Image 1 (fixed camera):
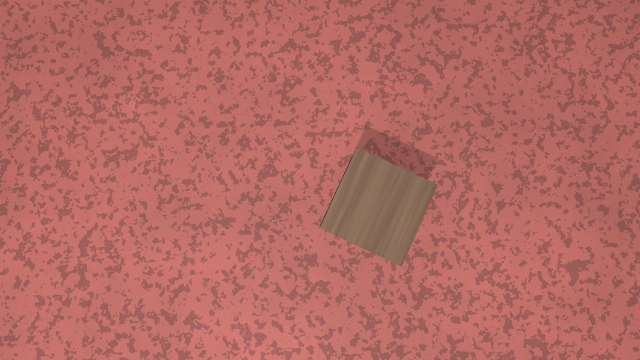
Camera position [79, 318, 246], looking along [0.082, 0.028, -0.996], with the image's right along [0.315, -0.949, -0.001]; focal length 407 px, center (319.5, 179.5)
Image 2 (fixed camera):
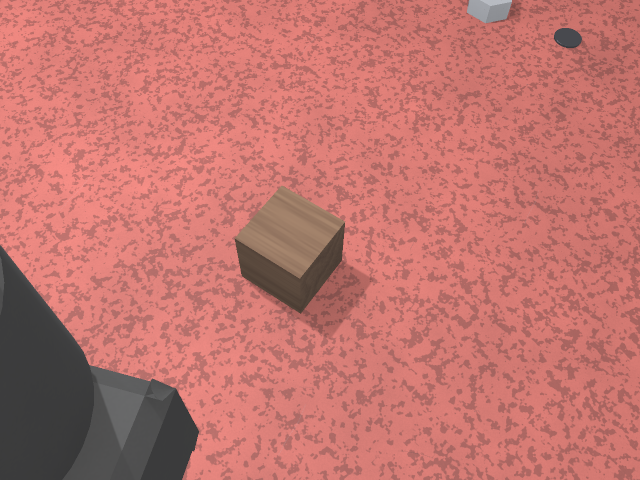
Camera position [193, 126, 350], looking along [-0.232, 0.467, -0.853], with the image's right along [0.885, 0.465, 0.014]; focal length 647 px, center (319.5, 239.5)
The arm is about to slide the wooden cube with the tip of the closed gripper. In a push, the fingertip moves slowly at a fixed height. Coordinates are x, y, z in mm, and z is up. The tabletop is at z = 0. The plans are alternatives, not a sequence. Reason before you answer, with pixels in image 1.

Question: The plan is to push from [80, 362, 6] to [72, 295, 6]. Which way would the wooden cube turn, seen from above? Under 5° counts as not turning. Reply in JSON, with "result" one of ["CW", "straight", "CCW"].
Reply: Center of mass: [373, 207]
Path: [249, 188] to [355, 238]
Looking along the push, its line passes 20 mm right of the center of mass.
Pushing on the right turns it counterclockwise.
Answer: {"result": "CCW"}

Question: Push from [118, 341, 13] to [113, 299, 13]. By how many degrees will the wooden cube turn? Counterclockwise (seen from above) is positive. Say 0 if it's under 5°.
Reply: Center of mass: [373, 207]
Path: [303, 138] to [370, 169]
Looking along the push, its line passes 20 mm left of the center of mass.
Pushing on the left turns it clockwise.
Answer: -33

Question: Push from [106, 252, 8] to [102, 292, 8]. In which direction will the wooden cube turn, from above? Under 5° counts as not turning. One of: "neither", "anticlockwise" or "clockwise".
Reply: Center of mass: [373, 207]
Path: [442, 206] to [374, 191]
Looking along the push, its line passes 10 mm right of the center of mass.
Pushing on the right turns it counterclockwise.
Answer: anticlockwise

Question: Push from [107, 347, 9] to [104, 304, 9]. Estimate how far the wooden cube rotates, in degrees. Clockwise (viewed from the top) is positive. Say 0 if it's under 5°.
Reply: Center of mass: [373, 207]
Path: [288, 153] to [355, 181]
Looking along the push, its line passes 11 mm left of the center of mass.
Pushing on the left turns it clockwise.
Answer: 18
